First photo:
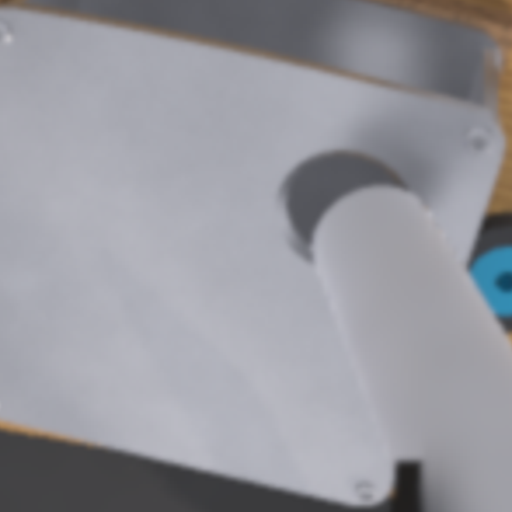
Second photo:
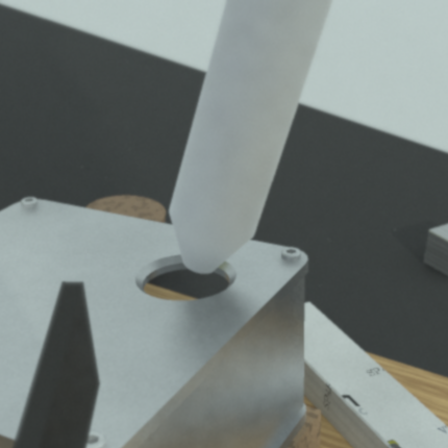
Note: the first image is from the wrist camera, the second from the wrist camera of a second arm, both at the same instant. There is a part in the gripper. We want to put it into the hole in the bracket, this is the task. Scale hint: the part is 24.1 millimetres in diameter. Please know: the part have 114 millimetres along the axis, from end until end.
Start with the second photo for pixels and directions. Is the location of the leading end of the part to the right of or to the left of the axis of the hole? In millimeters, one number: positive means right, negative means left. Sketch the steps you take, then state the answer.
Tip at (198, 264), hole at (185, 276)
Gap along the axis ≈ 3.0 mm
Pushed straight in, it lands at (199, 273)
Its miss has a component of 13.6 px right
Scale that way ≈ 3.55 px/mm
Offset = 13.6 / 3.55 = 3.8 mm
=> 3.8

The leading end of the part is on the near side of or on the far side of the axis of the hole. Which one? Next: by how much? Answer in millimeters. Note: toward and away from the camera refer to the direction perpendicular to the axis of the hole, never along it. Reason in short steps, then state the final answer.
The second photo: tip at (198, 264), hole at (185, 276)
The first photo: tip at (359, 211), hole at (344, 213)
Let g be the gap along the axis, d the offset away from the second photo's camera, and s the offset to the right in the second photo
s ≈ 3.8 mm
In the second photo it looks 3.0 mm out along the axis: 0.89 g + 0.46 d = 3.0
In the first photo it looks -1.1 mm out along the axis: 0.47 g - 0.75 d - 0.47 s = -1.1
Solving: g = 2.9 mm, d = 0.9 mm
=> 0.9 mm to the far side

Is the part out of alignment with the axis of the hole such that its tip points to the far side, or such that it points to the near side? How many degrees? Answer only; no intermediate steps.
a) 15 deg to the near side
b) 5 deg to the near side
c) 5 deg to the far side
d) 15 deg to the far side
c

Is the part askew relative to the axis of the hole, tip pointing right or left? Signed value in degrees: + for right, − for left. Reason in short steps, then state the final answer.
Tip at (198, 264)
50 mm back along its center line: (249, 98)
If it were straight, that would be at (188, 87)
The difference has a component of 59.2 px right
At about 3.97 px/mm, that's 59.2 / 3.97 = 14.9 mm
Its back end leans asin(14.9 / 50) = 17° that way, so its tip points left
=> -17
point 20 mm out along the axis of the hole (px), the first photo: (332, 261)
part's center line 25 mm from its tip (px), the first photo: (388, 270)
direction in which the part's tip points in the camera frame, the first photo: [-0.25, -0.62, 0.75]
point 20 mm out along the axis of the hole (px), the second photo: (181, 210)
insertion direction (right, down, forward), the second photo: [0.04, 0.89, 0.46]
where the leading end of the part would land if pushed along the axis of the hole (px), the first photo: (360, 205)

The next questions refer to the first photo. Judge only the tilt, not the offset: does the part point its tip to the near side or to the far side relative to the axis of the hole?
far side

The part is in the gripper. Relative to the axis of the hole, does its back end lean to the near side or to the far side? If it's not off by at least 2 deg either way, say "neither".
near side

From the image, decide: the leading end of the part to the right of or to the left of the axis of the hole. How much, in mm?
2.8 mm right

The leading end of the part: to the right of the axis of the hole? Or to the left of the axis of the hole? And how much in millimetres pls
2.8 mm right
